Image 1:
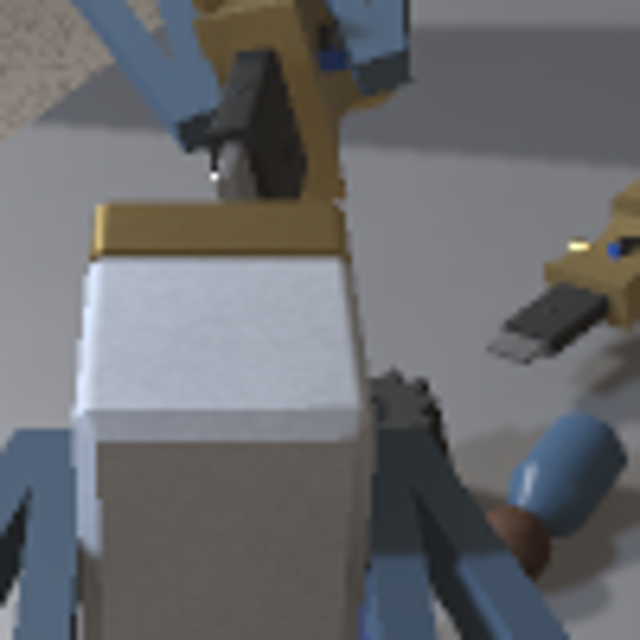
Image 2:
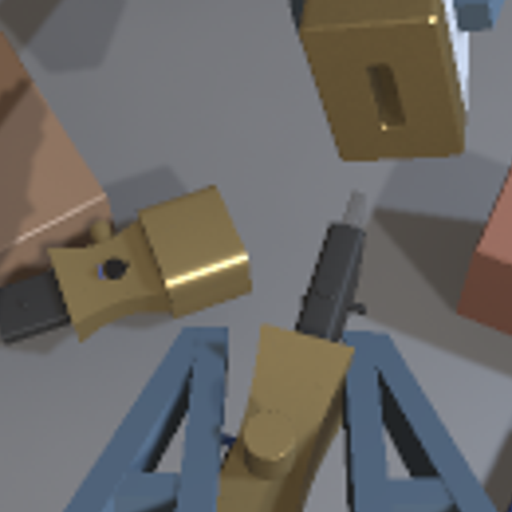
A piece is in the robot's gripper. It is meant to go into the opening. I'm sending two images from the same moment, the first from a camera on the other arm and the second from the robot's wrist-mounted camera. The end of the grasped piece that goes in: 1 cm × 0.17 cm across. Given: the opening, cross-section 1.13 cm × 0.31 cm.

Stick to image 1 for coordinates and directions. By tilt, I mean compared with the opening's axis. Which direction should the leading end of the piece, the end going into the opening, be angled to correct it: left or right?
right
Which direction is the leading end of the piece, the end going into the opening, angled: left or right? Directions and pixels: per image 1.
left
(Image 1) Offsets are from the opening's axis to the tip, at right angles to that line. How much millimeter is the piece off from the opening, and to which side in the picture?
1.9 mm to the right
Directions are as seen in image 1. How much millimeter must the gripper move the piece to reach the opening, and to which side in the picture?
1.9 mm to the left
